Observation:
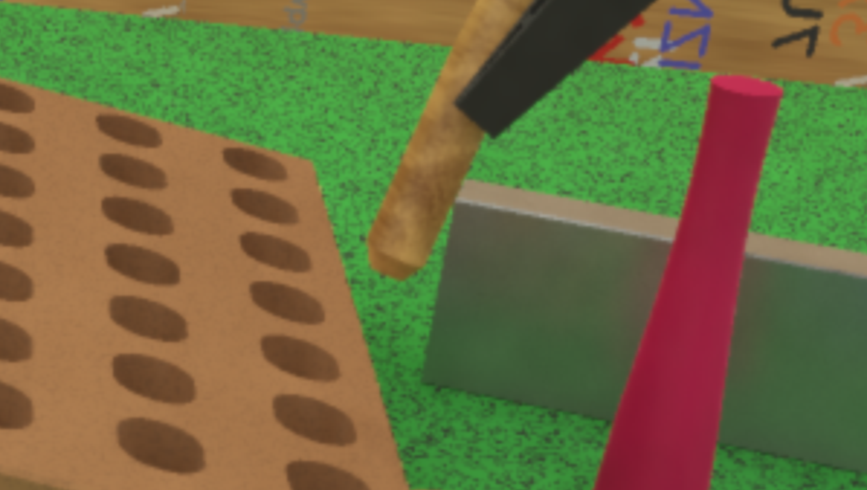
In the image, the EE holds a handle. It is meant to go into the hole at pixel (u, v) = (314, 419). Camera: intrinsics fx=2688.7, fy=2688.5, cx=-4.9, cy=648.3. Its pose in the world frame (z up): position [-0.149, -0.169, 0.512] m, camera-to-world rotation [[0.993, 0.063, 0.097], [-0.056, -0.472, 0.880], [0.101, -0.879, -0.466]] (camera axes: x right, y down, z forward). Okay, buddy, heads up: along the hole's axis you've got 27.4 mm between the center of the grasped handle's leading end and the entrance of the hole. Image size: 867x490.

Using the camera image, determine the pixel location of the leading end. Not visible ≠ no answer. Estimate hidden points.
(386, 272)

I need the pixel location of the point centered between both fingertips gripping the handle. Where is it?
(464, 109)

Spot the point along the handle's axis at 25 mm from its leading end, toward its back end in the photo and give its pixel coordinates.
(443, 146)

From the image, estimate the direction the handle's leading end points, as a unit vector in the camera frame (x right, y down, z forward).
[-0.37, 0.88, 0.31]

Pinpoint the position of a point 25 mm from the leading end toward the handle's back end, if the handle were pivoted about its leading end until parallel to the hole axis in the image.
(430, 146)

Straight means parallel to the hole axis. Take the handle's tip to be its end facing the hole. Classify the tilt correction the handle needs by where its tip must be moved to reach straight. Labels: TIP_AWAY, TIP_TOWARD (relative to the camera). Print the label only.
TIP_AWAY

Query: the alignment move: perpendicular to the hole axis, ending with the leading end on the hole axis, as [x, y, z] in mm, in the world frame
[-6.8, -11.1, 1.0]

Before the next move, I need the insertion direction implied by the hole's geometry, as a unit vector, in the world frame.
[-0.16, 0.01, -0.99]

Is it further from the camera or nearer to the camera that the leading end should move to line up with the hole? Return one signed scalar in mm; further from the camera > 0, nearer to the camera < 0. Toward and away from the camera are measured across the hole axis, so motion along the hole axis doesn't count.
-12.6

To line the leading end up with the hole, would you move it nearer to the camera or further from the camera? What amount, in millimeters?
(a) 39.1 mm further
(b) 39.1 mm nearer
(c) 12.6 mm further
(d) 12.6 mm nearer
d

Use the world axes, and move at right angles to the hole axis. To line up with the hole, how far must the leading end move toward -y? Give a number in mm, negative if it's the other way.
+11.1

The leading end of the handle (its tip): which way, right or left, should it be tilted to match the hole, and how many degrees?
Right, 5°

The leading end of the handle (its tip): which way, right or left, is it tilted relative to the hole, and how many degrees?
Left, 5°

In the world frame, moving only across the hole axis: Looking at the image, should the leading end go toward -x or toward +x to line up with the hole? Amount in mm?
6.8 mm -x

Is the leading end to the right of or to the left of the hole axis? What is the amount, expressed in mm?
3.5 mm right

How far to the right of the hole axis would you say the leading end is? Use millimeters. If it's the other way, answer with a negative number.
+3.5
